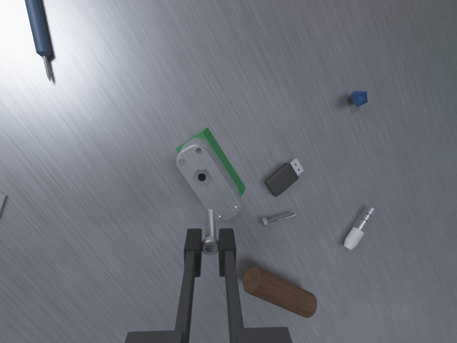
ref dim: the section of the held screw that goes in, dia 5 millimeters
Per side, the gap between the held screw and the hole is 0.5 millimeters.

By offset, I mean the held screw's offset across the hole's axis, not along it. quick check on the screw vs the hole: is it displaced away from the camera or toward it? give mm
away from the camera, 7.7 mm
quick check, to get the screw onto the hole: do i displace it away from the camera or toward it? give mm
toward the camera, 7.7 mm
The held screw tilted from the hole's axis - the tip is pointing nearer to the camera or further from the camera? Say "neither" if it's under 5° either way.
neither
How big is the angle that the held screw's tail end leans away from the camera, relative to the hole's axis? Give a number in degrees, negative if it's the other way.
0
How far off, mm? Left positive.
-6.7 mm
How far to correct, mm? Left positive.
6.7 mm
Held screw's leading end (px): (210, 213)
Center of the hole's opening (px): (201, 177)
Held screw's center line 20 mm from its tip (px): (210, 230)
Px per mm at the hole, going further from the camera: 1.3
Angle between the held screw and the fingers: 0°
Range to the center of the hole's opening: 18.3 cm
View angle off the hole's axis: 18°
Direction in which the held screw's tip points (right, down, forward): [-0.06, -0.29, 0.96]
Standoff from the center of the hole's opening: 40.4 mm
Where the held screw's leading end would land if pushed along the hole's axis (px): (210, 188)
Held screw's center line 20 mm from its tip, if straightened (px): (210, 230)
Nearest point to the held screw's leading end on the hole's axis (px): (199, 199)
